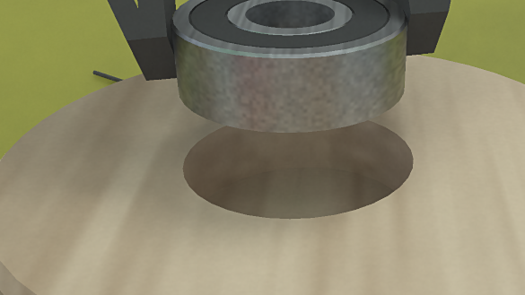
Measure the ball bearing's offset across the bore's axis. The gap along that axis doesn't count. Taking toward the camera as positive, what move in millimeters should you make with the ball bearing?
4 mm

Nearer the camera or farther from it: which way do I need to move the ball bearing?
Nearer the camera.
